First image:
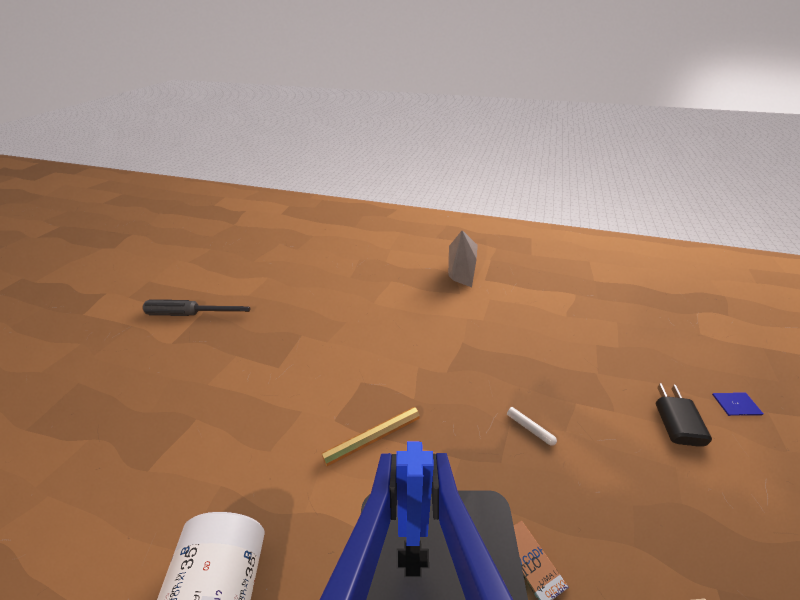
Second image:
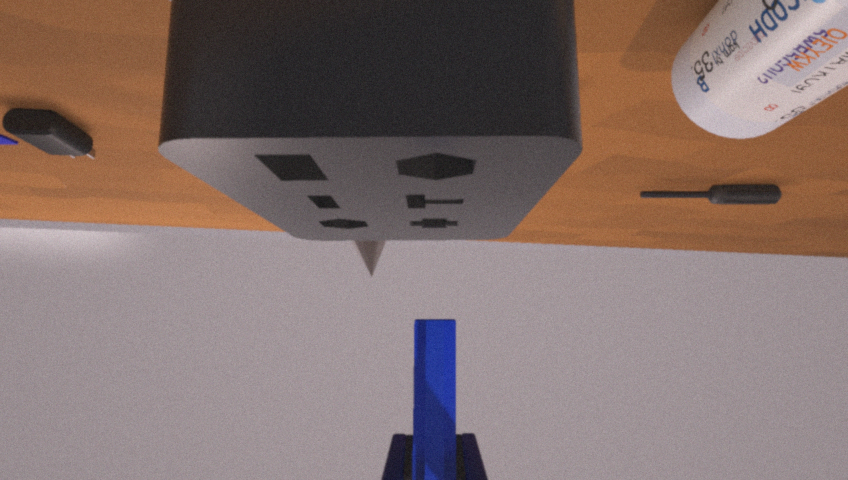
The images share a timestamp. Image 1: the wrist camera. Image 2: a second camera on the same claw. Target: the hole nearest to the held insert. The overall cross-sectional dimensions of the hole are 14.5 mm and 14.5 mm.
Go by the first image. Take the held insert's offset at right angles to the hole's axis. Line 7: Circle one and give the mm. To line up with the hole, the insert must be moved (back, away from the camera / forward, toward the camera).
Forward, toward the camera, 0.9 mm
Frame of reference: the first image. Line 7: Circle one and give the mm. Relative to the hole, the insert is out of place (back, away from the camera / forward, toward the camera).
Back, away from the camera, 0.9 mm
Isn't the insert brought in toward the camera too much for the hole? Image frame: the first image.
No
